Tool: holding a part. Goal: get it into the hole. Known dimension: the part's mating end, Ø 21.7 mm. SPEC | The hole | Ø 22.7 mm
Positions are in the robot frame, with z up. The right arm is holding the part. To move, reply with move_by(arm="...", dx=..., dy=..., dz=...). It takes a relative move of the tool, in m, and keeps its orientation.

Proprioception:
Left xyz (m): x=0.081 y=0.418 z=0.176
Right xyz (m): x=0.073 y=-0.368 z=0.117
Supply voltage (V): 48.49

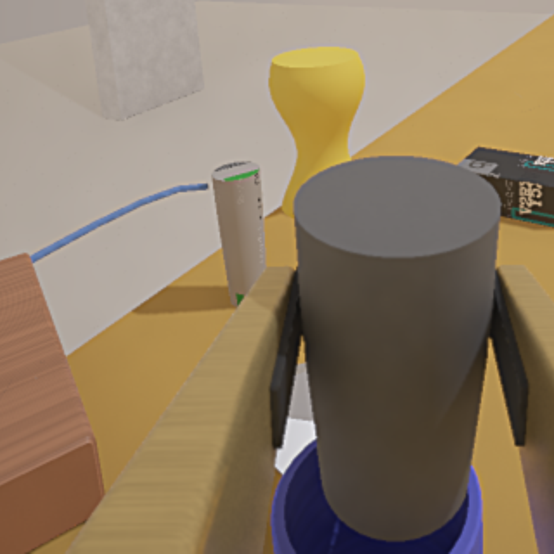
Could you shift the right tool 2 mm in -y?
move_by(arm="right", dx=0.000, dy=-0.002, dz=0.000)
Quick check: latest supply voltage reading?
48.49 V
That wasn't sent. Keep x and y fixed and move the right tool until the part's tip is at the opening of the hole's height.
move_by(arm="right", dx=0.000, dy=0.000, dz=-0.002)
